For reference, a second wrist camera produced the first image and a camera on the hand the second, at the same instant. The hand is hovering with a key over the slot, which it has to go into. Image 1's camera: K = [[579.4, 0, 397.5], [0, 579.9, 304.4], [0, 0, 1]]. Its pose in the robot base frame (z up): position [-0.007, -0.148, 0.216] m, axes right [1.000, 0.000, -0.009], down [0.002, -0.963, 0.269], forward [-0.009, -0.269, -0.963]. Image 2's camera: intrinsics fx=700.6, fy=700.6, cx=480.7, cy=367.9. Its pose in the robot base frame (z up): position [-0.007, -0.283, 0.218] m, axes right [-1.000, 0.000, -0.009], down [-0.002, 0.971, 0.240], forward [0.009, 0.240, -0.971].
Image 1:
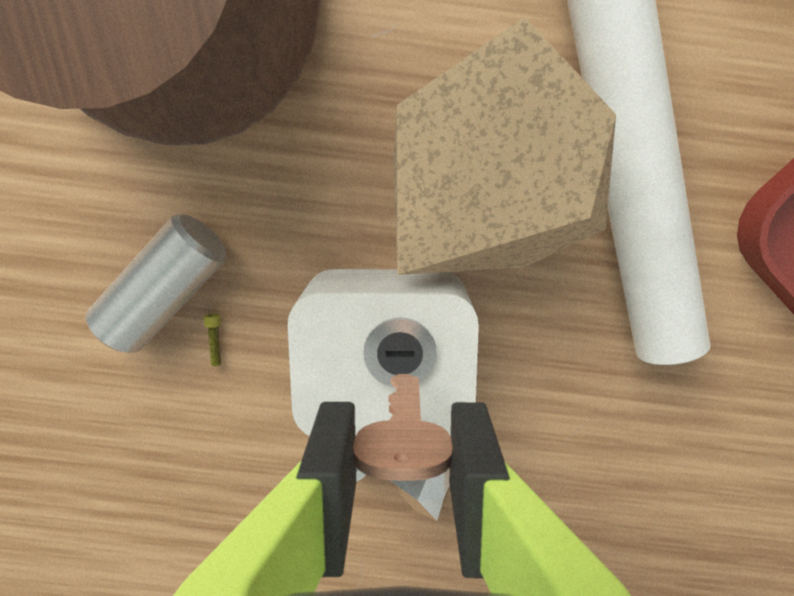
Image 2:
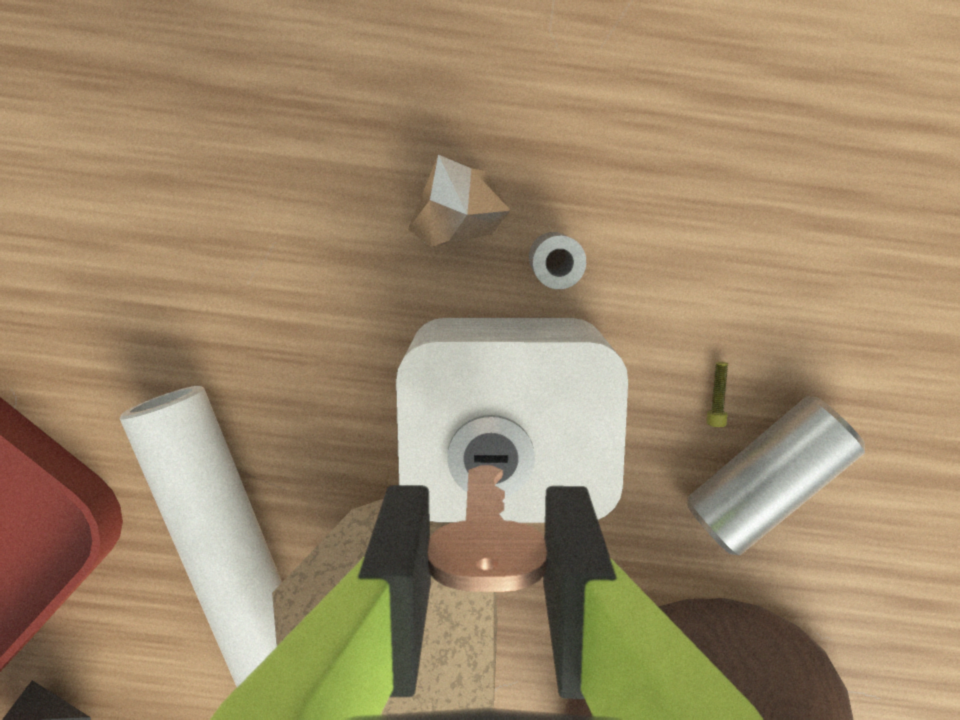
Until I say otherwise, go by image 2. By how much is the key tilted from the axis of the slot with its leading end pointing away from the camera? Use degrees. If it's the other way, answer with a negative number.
0

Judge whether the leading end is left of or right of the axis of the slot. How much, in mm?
1.2 mm left

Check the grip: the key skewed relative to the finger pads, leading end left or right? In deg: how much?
0°

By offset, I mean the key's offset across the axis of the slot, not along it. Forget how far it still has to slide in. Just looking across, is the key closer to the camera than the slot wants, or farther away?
closer
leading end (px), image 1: (403, 376)
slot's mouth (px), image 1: (400, 354)
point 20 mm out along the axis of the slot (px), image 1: (399, 378)
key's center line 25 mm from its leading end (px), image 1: (403, 413)
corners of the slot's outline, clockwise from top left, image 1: (385, 350), (414, 350), (414, 357), (385, 357)
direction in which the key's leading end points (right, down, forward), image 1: [0.01, -0.27, 0.96]
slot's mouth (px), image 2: (491, 458)
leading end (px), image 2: (486, 468)
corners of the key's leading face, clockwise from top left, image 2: (481, 465), (491, 465), (491, 472), (481, 472)
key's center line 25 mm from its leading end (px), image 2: (486, 512)
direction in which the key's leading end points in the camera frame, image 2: [0.00, -0.24, 0.97]
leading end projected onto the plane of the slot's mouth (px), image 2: (486, 450)
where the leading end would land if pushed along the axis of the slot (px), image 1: (403, 361)

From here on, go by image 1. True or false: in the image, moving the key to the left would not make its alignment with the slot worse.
True

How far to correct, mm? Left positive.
1.2 mm
